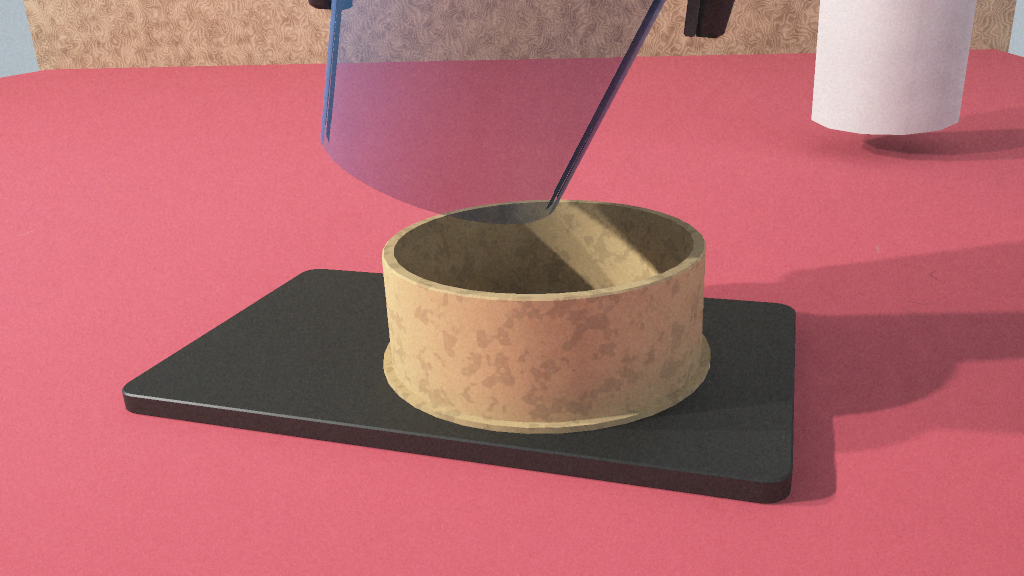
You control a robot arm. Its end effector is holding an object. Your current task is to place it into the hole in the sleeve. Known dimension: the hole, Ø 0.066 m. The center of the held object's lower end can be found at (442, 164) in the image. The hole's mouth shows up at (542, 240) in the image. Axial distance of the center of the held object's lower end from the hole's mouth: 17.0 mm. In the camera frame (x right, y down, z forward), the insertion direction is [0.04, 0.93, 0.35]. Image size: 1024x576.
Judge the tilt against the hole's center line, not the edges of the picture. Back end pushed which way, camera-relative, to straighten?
Away from the camera.

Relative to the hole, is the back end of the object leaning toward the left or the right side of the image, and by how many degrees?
Toward the right side, 20 degrees

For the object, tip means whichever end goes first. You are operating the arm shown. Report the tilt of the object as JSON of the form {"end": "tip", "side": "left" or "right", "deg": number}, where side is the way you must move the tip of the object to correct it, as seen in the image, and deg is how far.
{"end": "tip", "side": "right", "deg": 20}

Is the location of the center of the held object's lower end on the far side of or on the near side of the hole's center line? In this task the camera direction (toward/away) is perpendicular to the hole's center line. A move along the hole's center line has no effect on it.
far side
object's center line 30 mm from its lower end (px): (481, 31)
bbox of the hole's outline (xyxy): [394, 201, 693, 293]
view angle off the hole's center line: 72°
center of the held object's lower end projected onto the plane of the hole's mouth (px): (447, 237)
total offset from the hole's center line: 22.0 mm
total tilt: 21°
